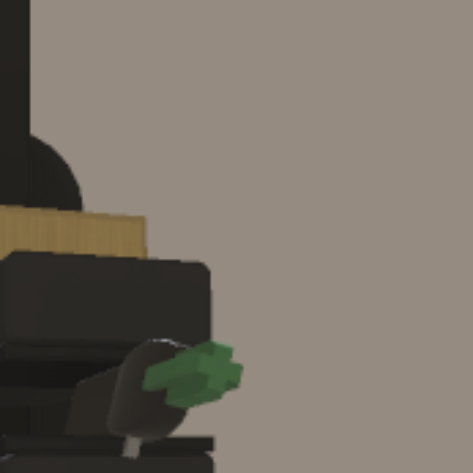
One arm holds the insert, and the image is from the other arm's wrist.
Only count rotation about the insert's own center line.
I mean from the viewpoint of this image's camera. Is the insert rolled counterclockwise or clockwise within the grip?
Clockwise
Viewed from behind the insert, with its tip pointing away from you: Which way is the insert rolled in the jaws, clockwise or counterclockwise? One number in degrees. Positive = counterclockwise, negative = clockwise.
14.1
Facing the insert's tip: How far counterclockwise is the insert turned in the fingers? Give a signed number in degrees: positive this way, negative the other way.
-14.1
